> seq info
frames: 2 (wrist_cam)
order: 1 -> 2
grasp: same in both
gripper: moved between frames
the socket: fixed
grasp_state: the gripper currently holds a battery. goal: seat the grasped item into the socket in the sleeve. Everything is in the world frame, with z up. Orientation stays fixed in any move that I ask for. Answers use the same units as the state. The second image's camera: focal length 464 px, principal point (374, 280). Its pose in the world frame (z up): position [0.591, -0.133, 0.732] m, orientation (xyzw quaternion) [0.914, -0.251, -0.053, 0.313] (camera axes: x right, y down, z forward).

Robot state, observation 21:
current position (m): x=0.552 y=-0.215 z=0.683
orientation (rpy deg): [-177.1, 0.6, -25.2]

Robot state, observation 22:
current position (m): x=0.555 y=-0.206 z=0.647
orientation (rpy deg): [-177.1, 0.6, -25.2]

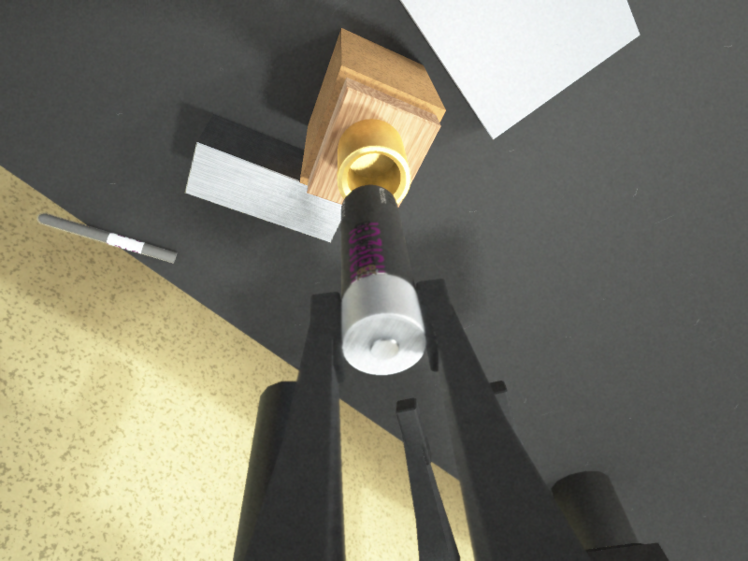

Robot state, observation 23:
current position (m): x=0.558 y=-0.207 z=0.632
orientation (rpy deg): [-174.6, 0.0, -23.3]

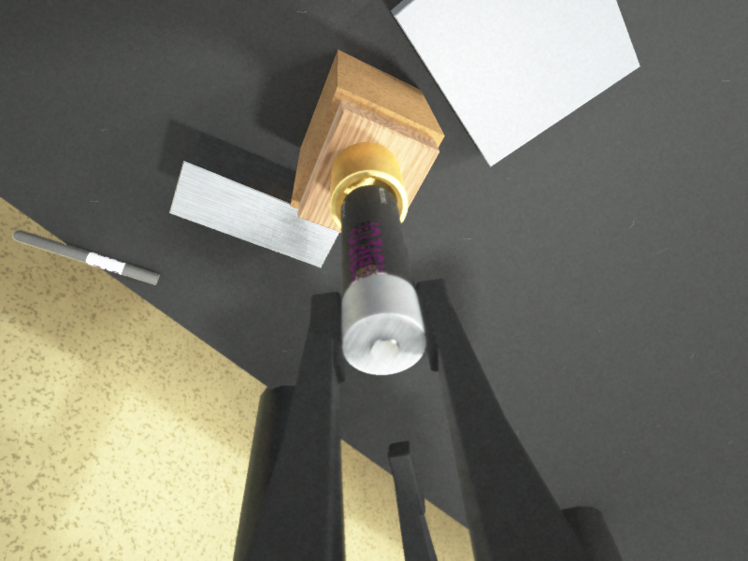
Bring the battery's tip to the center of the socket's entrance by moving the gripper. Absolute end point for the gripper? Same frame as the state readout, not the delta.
x=0.558 y=-0.207 z=0.629
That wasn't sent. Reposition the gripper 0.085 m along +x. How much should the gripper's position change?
x=0.085 y=0.000 z=0.000
